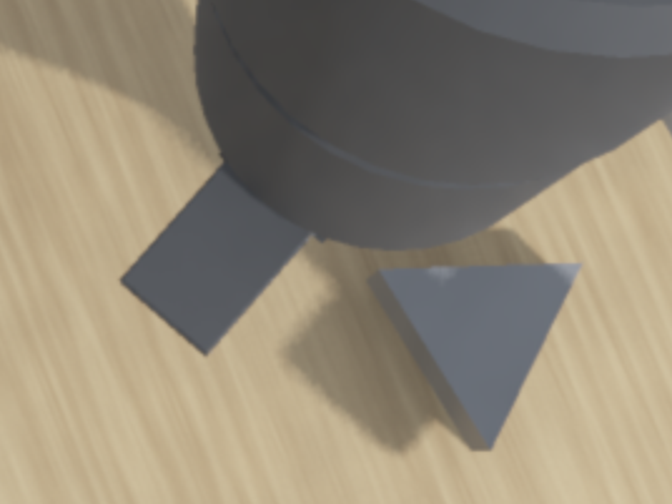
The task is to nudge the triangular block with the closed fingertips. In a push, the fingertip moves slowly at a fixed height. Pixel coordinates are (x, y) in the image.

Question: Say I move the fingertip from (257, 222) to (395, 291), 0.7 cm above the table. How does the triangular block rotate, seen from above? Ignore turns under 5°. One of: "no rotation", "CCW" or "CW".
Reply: no rotation
